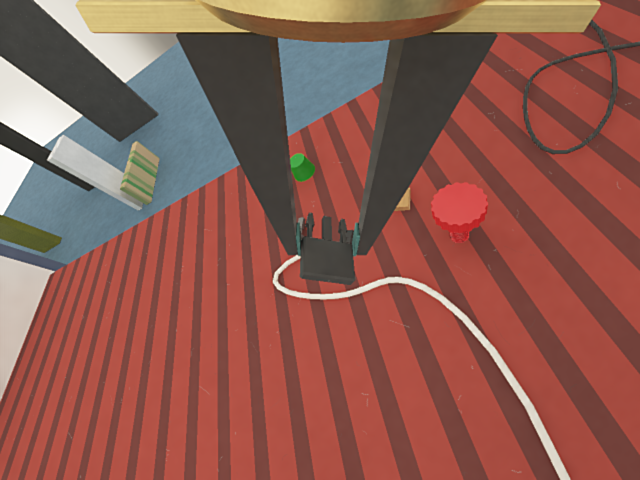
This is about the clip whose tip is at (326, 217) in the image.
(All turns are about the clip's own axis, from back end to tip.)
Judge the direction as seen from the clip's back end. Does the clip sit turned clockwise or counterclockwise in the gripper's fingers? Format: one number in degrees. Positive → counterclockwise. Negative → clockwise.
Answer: -17
